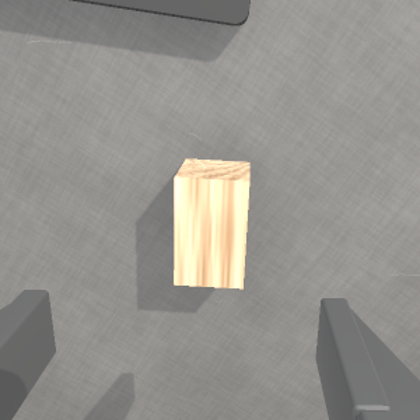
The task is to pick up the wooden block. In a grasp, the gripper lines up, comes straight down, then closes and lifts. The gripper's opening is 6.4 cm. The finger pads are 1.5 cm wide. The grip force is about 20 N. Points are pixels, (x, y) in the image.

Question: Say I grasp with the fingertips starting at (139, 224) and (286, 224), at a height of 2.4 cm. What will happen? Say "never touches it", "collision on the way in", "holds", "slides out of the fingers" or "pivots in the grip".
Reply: holds
